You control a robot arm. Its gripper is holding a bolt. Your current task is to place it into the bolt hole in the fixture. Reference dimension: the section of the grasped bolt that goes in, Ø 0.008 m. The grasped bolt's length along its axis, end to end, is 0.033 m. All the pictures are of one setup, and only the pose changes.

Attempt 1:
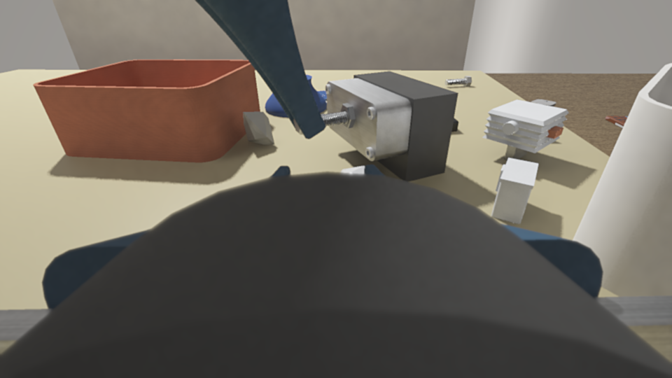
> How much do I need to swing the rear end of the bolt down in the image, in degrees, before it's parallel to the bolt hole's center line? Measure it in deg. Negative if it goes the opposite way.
2

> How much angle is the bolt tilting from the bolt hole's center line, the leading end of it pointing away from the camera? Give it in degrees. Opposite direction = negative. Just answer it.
3

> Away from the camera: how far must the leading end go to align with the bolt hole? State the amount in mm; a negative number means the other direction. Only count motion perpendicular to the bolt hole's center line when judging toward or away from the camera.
1.5

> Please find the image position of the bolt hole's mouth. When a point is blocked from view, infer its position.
(344, 116)

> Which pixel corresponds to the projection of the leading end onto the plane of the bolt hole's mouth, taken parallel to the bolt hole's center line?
(346, 117)

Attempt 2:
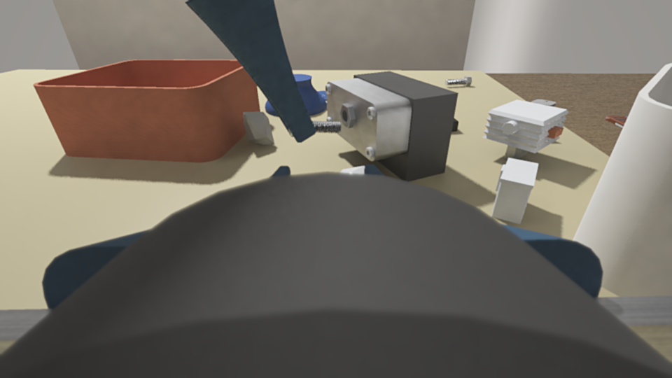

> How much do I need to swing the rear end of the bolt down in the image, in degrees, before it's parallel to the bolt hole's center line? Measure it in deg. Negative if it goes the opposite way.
11

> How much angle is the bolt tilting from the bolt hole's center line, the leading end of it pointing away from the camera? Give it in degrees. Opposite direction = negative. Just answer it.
-3

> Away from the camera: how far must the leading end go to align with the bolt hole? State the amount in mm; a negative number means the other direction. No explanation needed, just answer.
-4.0

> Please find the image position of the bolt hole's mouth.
(344, 116)

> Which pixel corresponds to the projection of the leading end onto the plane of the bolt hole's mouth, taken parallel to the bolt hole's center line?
(344, 126)

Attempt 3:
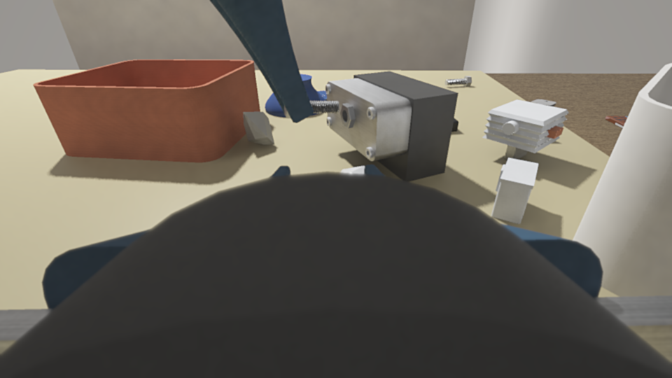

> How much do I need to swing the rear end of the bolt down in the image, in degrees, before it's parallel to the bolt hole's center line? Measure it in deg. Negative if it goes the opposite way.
8

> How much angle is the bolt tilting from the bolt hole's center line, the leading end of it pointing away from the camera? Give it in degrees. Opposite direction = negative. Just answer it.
-5

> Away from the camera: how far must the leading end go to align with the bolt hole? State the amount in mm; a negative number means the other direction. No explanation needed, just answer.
1.7

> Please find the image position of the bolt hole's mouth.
(344, 116)

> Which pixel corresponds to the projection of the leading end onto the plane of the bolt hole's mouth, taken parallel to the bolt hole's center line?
(344, 106)

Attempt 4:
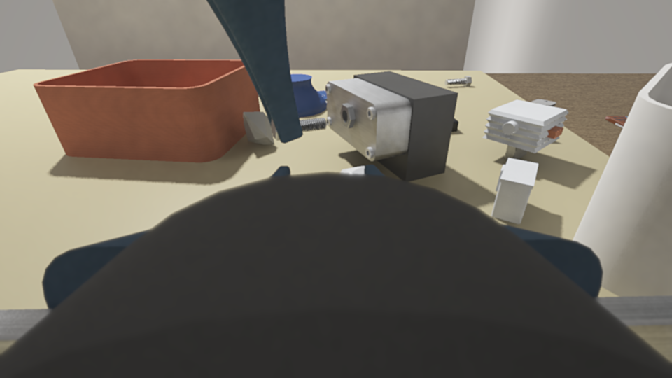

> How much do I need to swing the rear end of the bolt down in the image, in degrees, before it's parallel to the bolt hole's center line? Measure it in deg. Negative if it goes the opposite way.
2

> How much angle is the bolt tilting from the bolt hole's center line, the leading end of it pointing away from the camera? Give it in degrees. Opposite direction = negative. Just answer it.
1

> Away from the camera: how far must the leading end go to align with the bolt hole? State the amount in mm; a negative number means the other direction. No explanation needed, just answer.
-1.1

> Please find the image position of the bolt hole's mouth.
(344, 116)

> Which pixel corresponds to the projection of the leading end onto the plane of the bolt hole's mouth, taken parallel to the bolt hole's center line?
(344, 120)

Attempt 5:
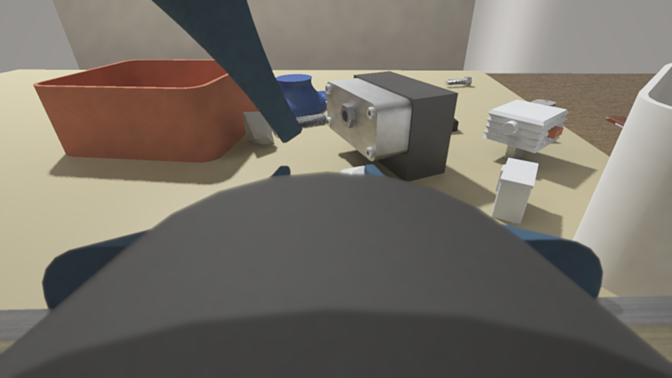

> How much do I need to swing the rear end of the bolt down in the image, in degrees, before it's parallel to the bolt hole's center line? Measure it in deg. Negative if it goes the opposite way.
0

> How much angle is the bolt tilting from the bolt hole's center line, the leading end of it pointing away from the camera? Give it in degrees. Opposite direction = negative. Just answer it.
0

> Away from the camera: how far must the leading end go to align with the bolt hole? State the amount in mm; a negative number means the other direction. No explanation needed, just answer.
0.0

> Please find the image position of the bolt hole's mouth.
(344, 116)

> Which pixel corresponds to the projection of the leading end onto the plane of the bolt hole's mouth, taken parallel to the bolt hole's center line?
(344, 116)
